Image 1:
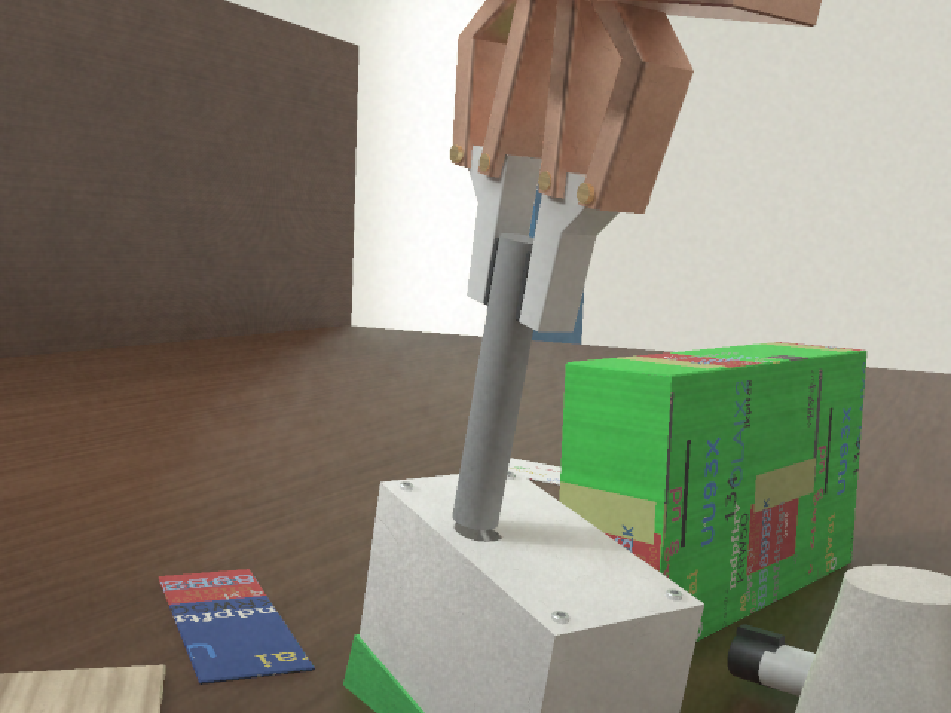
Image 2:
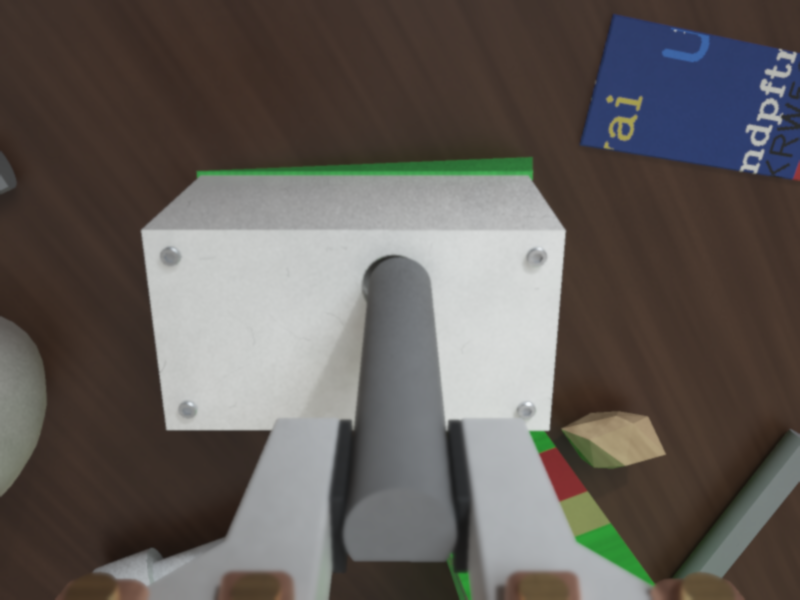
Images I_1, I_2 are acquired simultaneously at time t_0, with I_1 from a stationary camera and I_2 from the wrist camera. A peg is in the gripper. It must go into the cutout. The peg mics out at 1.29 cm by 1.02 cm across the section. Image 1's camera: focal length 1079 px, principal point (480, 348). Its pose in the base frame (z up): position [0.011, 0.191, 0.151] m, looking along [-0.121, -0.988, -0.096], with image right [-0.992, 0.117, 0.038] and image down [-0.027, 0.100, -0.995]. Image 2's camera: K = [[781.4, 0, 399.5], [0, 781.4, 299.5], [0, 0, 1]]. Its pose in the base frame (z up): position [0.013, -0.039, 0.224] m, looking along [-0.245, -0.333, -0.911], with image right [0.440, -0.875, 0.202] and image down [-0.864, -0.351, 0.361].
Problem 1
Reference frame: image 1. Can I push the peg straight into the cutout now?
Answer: Not yet. Shift the peg 1.4 mm to the right and 0.6 mm toward the viewer. Then push it straight in.
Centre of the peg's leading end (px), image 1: (475, 519)
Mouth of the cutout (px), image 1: (479, 530)
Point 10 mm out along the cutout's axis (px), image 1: (485, 496)
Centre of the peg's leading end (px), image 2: (399, 286)
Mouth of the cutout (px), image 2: (393, 285)
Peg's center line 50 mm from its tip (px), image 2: (399, 412)
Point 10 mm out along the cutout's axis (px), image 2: (393, 303)
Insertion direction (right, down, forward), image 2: [0.00, -0.37, 0.93]
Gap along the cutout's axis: 2.6 mm
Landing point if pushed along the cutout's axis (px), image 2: (400, 282)
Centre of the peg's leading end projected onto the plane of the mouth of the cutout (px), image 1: (474, 528)
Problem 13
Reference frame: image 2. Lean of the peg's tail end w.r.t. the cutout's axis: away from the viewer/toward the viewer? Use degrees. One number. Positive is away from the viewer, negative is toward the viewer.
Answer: 1
